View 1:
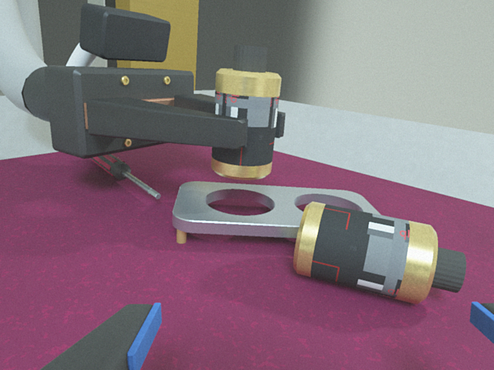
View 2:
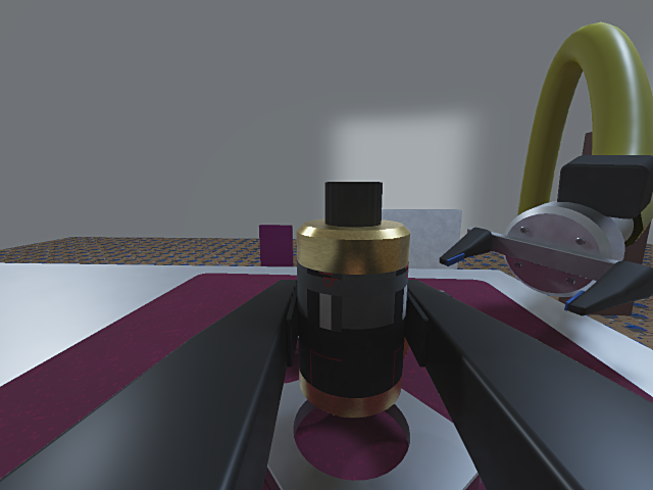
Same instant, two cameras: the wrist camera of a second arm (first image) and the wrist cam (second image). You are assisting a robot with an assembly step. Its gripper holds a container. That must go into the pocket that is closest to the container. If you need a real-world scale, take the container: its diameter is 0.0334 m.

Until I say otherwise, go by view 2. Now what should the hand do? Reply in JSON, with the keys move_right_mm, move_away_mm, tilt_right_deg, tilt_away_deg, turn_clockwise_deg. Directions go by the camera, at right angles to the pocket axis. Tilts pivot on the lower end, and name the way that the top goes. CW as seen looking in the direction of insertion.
{"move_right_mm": 0.7, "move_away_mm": 1.8, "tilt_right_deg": 0, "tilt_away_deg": 0, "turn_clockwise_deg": 0}
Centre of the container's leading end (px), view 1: [240, 171]
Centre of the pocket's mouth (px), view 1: [240, 201]
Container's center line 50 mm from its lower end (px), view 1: [248, 78]
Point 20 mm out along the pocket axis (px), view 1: [243, 167]
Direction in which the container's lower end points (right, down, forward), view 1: [-0.09, 0.94, 0.33]
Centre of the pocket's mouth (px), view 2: [350, 424]
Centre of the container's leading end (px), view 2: [349, 383]
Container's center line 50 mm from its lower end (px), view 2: [352, 235]
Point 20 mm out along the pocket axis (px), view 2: [351, 372]
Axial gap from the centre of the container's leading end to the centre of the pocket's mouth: 0.017 m
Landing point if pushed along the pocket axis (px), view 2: [348, 428]
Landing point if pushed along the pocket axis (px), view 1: [238, 199]

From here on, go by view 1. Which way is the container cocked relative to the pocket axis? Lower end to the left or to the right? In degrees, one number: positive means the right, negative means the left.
0
